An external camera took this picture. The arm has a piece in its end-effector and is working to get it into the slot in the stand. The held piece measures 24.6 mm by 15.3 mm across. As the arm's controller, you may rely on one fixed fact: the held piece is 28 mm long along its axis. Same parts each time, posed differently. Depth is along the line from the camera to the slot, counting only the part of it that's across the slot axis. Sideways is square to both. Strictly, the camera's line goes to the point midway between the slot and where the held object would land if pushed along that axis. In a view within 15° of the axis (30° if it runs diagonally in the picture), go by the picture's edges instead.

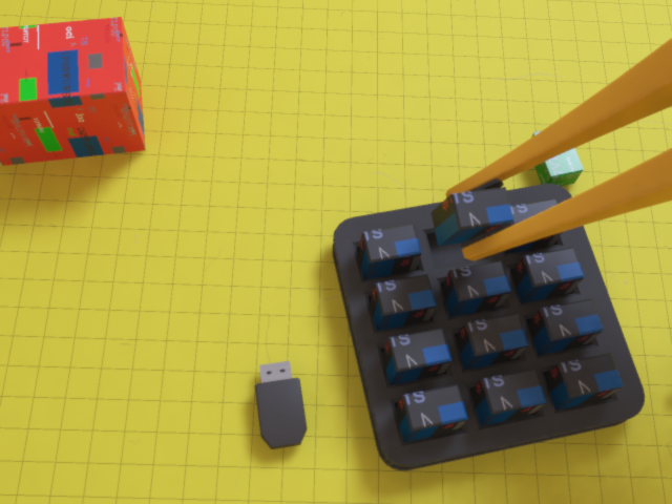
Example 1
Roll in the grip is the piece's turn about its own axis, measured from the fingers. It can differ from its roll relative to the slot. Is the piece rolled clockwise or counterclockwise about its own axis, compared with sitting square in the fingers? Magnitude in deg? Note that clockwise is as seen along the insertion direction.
1° counterclockwise
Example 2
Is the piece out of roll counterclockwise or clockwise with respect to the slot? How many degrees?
0°
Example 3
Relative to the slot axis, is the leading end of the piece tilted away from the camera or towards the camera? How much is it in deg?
5° away
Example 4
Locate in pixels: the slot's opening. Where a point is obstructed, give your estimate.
[458, 244]

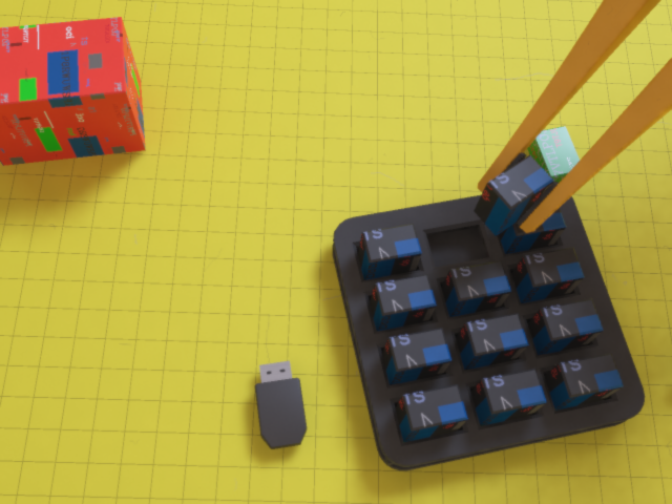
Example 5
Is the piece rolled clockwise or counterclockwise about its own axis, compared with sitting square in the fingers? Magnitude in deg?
7° clockwise
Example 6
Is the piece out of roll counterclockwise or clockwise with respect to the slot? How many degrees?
24° counterclockwise
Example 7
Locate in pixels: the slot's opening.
[458, 244]

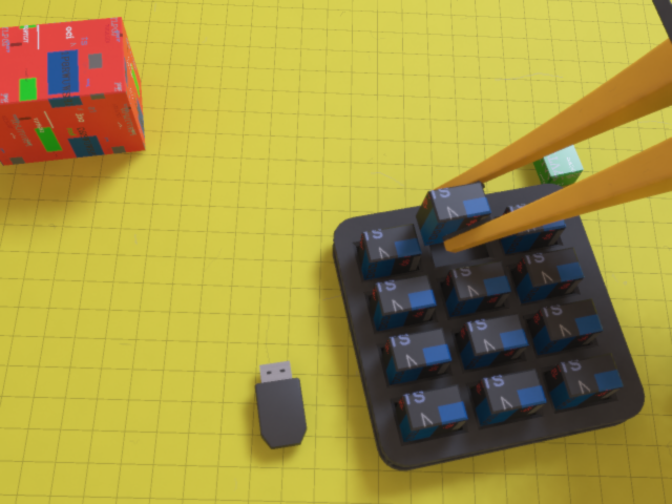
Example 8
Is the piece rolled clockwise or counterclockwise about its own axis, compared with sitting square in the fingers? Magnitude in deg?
0°
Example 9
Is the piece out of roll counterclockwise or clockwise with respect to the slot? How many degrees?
2° counterclockwise
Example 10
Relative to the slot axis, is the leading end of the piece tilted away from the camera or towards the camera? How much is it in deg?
0°
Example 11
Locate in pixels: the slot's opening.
[458, 244]

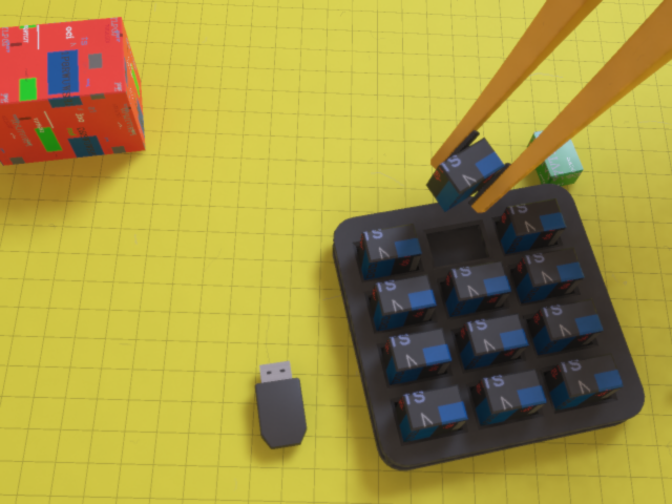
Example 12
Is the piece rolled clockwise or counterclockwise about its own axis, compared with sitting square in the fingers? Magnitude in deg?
6° clockwise
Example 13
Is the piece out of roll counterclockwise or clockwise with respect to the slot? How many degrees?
22° counterclockwise
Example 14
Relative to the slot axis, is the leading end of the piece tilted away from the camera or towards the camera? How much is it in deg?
8° away
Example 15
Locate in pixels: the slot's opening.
[458, 244]

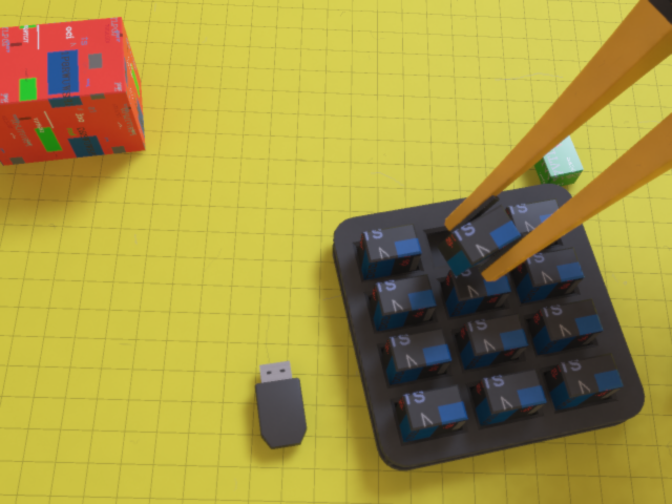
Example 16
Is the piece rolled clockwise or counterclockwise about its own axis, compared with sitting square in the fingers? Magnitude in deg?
0°
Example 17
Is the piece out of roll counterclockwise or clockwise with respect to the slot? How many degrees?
20° counterclockwise
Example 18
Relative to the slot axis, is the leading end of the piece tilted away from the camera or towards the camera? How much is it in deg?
9° away
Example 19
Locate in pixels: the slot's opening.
[458, 244]
